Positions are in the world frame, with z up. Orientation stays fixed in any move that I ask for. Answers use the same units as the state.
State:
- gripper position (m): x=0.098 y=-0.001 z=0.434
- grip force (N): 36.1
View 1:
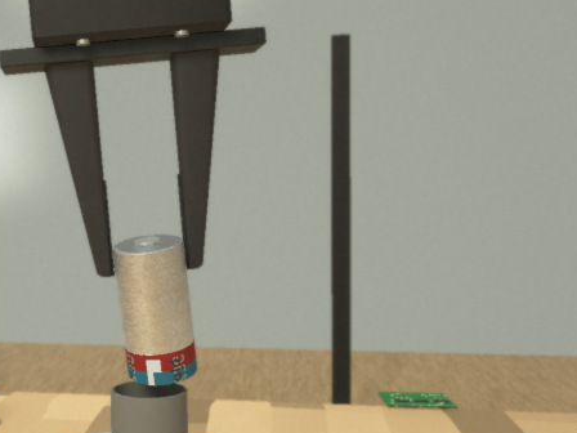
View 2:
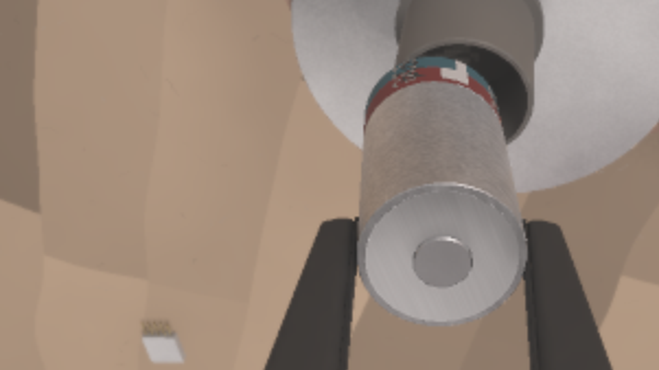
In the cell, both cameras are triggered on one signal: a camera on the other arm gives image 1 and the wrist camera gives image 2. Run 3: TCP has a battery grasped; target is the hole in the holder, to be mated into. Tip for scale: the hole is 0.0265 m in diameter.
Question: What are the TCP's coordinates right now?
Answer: x=0.098 y=-0.001 z=0.434
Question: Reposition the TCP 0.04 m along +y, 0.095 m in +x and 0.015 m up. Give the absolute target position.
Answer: x=0.193 y=0.039 z=0.449
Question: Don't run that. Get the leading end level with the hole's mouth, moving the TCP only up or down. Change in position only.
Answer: x=0.000 y=0.000 z=-0.007
